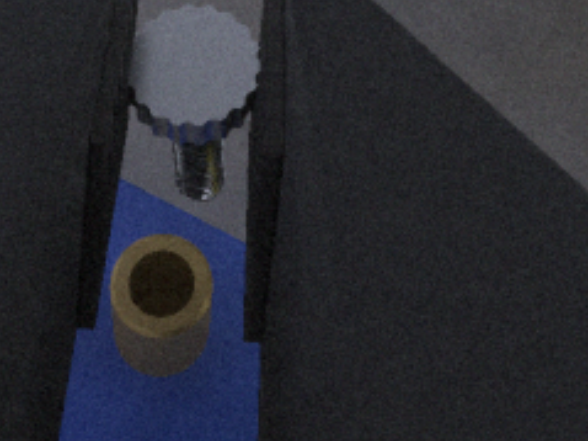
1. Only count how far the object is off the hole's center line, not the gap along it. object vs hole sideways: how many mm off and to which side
3 mm, right
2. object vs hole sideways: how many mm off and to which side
3 mm, right
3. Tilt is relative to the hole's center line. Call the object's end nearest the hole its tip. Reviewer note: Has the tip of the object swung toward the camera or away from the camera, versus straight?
The tip has swung 4° toward the camera.
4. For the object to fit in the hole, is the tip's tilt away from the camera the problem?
No
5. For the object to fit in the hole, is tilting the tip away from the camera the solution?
Yes
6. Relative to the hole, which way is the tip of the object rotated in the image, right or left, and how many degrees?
Right, 3 degrees
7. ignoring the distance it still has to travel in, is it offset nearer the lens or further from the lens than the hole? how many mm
further from the lens, 6 mm
